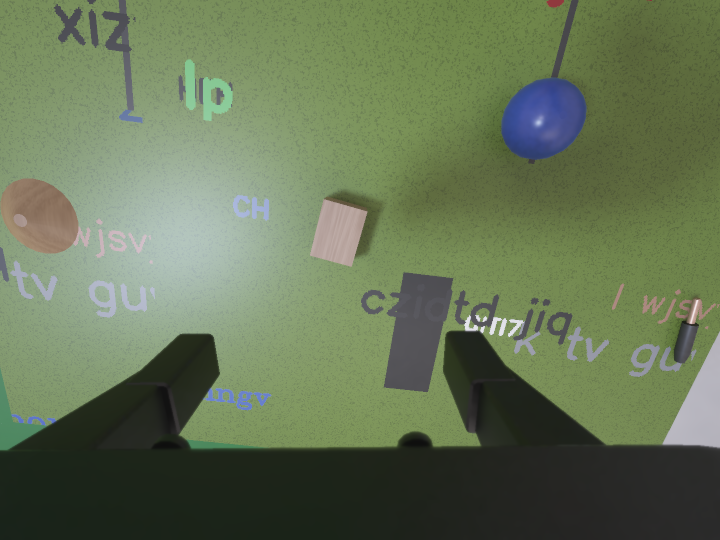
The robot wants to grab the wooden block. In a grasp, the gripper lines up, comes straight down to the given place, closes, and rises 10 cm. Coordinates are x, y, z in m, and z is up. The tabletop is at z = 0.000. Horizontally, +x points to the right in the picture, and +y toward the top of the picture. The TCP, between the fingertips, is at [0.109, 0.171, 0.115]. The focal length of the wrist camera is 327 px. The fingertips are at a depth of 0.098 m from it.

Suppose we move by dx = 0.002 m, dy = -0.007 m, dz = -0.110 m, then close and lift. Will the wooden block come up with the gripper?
No.

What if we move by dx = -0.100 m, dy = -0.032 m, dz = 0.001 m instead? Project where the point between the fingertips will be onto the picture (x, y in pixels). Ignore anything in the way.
[30, 439]

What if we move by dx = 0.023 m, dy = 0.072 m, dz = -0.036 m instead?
[403, 109]

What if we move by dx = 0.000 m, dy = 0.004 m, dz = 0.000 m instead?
[329, 340]

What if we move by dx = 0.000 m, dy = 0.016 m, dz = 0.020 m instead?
[320, 342]
